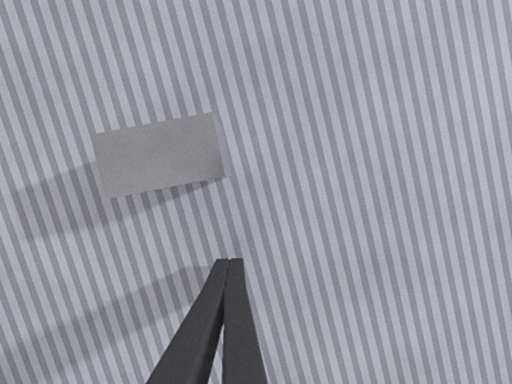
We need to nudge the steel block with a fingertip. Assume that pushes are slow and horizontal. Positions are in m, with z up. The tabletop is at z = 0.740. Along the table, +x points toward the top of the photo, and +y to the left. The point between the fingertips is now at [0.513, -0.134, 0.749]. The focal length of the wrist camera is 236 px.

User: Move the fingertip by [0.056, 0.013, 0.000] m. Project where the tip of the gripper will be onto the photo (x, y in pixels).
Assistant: [203, 165]

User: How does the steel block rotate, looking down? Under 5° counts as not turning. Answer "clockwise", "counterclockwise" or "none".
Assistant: counterclockwise

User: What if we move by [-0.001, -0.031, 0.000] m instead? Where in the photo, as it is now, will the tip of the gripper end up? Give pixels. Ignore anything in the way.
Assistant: [287, 272]

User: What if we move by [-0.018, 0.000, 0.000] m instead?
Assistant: [229, 304]

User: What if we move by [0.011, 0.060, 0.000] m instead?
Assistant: [114, 253]
